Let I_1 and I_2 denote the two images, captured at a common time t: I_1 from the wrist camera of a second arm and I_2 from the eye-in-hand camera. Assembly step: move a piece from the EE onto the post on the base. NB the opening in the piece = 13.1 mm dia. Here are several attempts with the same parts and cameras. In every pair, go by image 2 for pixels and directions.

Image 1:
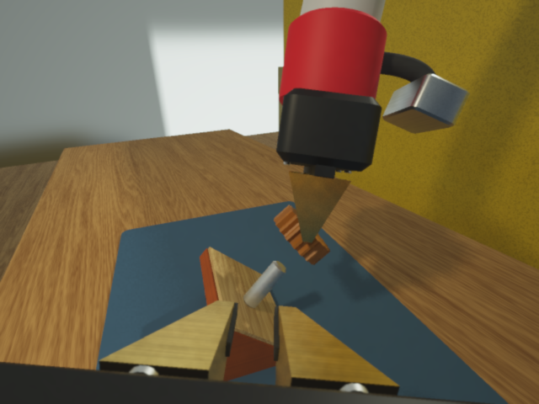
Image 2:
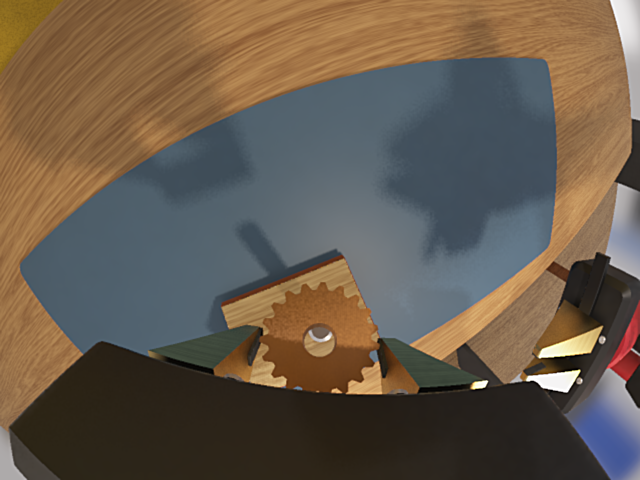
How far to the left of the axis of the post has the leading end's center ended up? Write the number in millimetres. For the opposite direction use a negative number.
0
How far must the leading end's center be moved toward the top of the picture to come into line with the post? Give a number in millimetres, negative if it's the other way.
4
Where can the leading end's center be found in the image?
[319, 341]

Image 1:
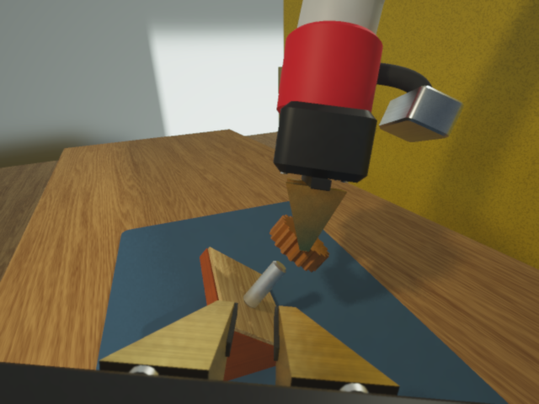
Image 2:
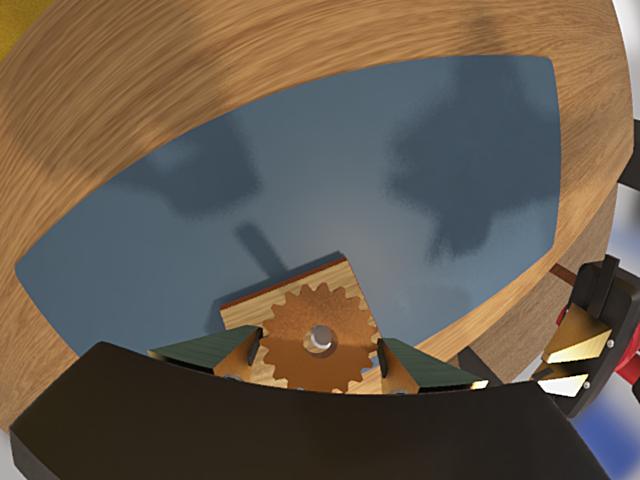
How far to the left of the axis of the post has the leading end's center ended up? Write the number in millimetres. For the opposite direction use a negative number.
3
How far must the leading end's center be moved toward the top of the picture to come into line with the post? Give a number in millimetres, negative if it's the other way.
0
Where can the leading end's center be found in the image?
[316, 338]

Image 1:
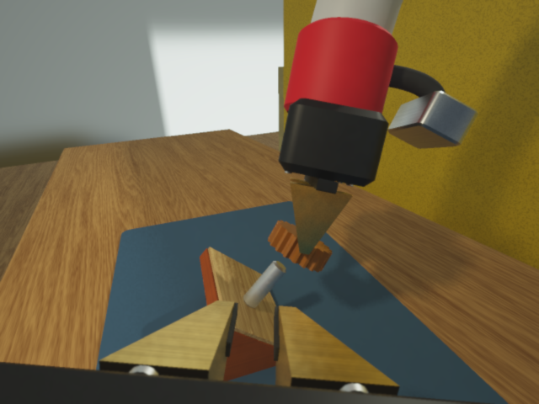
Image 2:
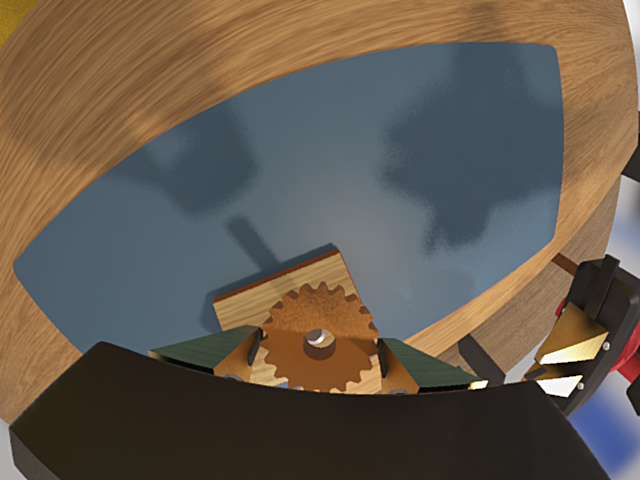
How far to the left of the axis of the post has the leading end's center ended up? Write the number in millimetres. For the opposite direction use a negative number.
-4
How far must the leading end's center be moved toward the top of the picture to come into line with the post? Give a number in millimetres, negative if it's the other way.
-1
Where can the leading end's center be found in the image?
[320, 333]

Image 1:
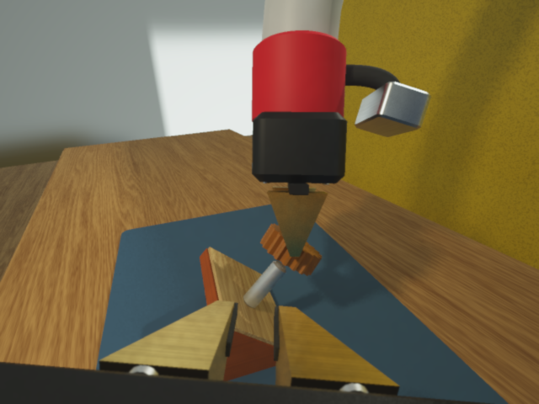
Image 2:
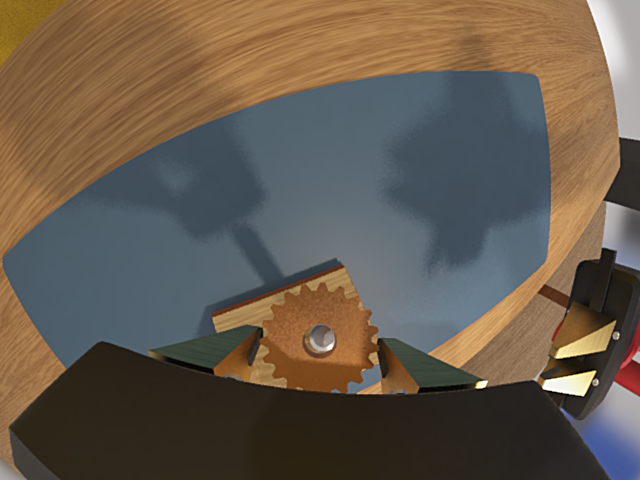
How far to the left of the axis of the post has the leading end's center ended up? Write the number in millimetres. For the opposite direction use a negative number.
2
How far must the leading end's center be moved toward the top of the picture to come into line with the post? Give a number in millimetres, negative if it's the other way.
1
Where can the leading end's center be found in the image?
[319, 338]

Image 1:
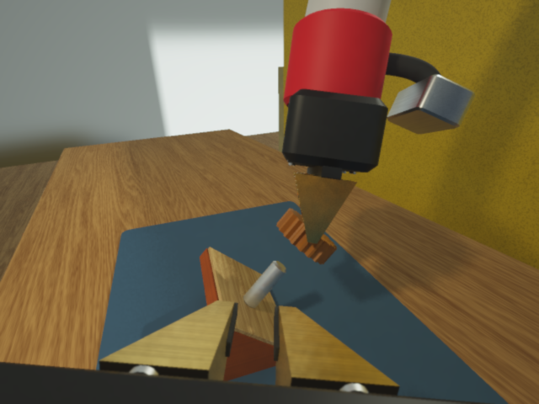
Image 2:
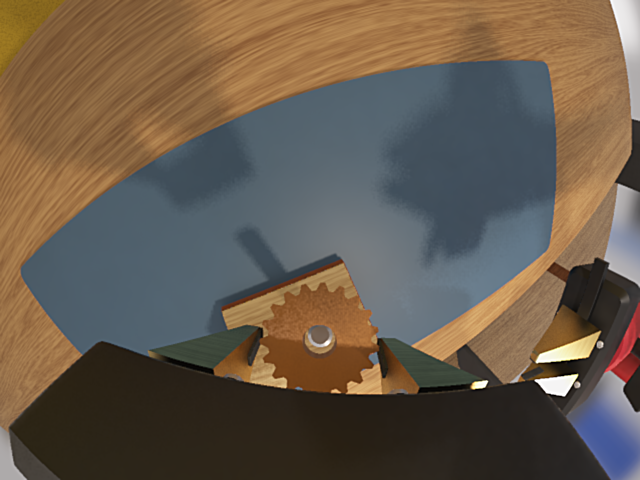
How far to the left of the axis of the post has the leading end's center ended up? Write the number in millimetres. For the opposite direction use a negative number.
0
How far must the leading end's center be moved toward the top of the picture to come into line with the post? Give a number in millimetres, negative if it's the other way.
0
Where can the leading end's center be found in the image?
[319, 338]
